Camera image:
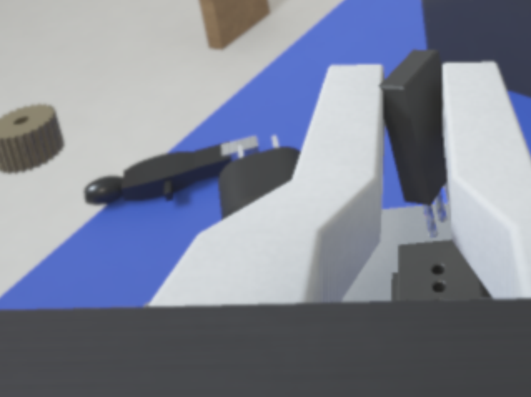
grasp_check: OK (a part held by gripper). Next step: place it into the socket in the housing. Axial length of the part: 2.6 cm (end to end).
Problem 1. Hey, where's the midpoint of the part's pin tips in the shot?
[443, 219]

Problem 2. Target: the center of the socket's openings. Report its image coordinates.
[439, 286]

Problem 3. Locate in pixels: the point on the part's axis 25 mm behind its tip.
[409, 73]

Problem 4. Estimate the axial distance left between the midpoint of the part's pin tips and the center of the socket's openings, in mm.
9 mm

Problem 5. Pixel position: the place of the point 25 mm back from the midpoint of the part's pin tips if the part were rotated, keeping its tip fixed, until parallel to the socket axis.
[426, 75]

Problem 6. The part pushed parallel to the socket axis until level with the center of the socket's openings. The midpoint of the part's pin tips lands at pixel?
[449, 268]

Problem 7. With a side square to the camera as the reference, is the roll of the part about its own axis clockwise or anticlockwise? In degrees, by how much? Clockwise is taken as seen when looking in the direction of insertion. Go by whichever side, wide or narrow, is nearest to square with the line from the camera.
Clockwise, 33°

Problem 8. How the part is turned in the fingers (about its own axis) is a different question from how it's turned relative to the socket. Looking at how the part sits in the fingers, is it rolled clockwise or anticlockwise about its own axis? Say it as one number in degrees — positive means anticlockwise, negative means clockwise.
-27

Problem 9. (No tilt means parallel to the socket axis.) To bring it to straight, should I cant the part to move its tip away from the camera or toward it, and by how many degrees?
Tip away from the camera, 3°

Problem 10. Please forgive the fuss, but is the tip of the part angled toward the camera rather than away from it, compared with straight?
Yes

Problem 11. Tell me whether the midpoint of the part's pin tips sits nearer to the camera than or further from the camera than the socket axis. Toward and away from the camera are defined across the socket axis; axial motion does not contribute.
Further

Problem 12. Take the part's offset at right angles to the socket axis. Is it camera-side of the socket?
No.

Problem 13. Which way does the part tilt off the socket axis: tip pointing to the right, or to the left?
Right

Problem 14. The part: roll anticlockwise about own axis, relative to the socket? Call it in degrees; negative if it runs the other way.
-27

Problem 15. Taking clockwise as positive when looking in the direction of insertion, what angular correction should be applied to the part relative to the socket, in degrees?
-27°
